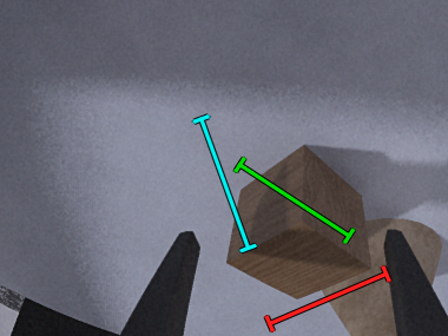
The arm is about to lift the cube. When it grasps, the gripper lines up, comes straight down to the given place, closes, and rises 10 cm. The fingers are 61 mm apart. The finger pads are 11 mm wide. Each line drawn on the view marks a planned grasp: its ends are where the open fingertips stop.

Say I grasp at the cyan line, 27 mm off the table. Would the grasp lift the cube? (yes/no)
no
